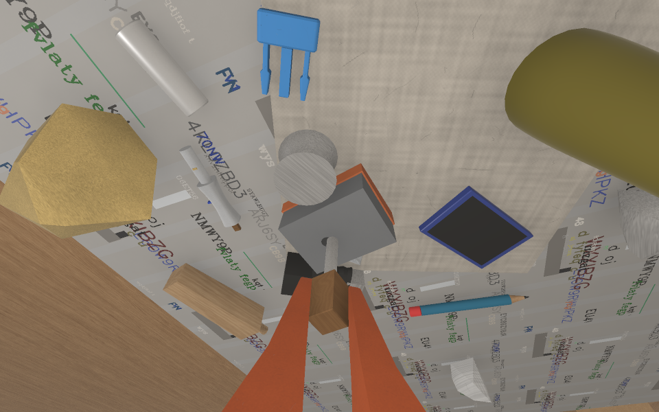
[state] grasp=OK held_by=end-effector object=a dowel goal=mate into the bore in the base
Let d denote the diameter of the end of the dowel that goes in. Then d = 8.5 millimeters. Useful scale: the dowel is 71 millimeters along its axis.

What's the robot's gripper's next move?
Shift the dowel 3.8 mm to the left and 1.5 mm away from the viewer. Then guide it straight in.
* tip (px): [332, 241]
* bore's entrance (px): [327, 241]
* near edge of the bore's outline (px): [327, 237]
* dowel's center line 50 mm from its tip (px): [329, 293]
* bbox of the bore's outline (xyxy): [321, 237, 333, 246]
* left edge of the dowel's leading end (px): [326, 240]
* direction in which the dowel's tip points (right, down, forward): [0.05, -0.53, 0.84]
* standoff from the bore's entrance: 0.2 mm
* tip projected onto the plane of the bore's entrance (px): [332, 240]
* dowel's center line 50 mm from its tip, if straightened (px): [329, 294]
